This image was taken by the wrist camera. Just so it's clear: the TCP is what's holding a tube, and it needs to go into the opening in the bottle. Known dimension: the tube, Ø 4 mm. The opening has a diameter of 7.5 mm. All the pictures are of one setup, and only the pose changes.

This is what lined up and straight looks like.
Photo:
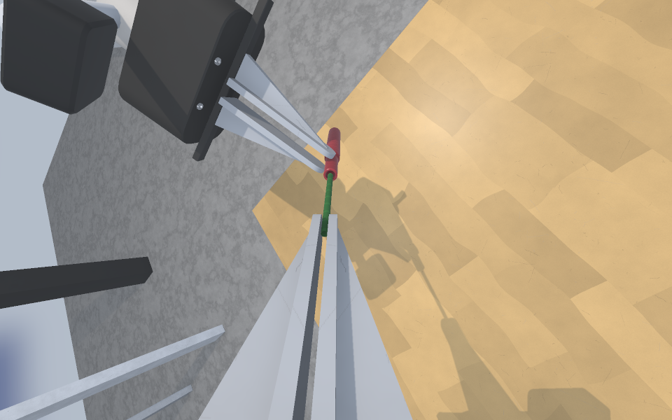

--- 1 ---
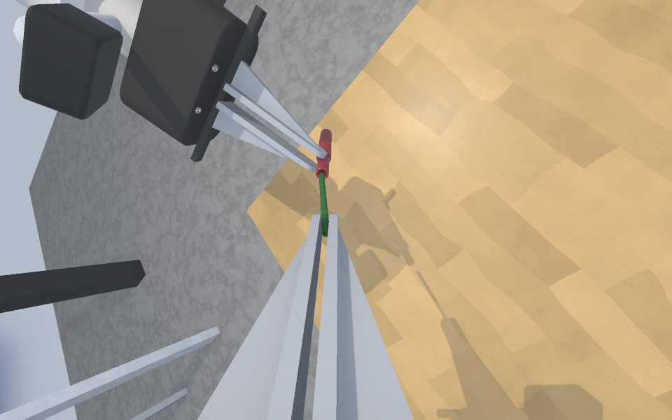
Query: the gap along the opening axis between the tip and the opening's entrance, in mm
14 mm

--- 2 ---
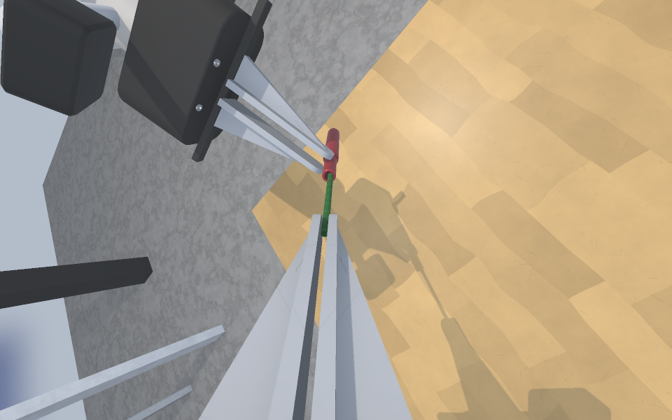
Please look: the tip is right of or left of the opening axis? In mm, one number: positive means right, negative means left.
1
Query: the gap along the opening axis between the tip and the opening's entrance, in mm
1 mm

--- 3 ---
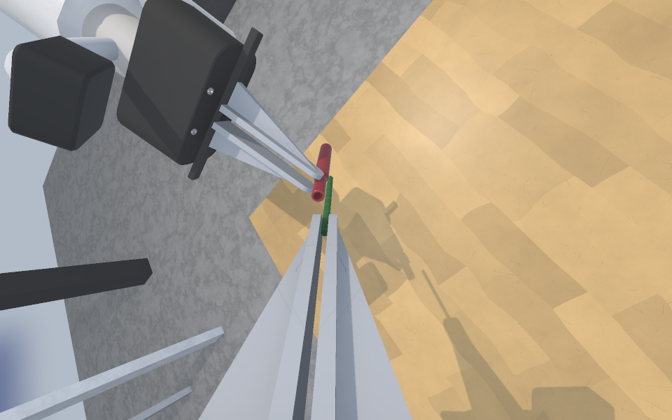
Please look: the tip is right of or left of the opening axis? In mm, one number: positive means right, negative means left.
8
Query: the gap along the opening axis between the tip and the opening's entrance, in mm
1 mm

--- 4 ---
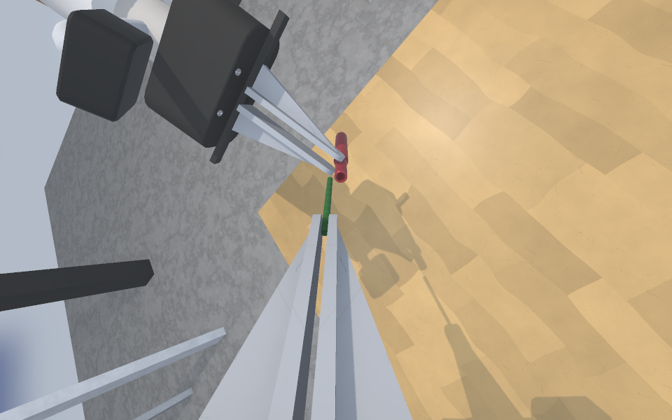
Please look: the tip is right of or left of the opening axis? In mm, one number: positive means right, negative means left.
-8
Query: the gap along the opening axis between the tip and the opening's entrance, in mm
12 mm

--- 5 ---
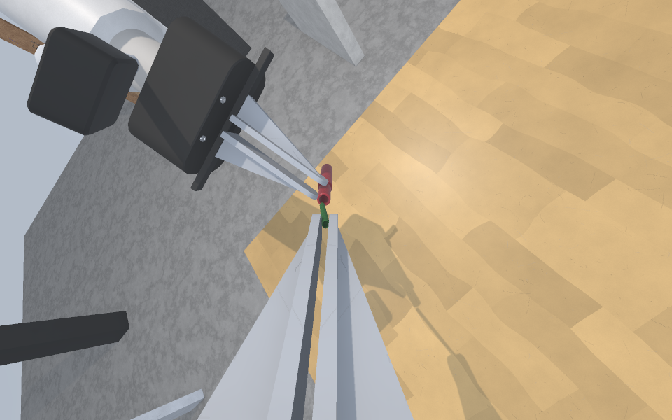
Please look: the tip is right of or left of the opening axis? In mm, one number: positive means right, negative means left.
-1
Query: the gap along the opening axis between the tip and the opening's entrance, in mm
3 mm

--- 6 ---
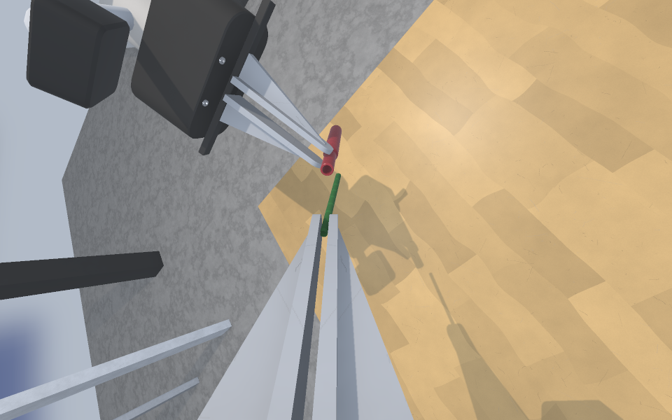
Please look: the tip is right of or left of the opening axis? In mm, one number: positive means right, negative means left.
9
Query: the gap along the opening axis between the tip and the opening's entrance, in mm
10 mm

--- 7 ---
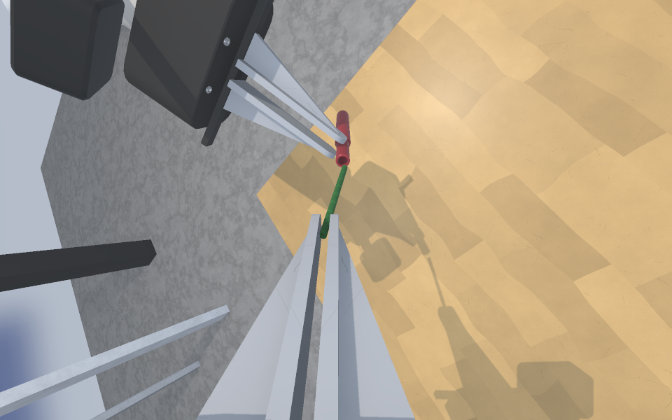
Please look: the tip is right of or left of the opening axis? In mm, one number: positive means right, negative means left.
1
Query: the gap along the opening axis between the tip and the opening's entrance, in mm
6 mm
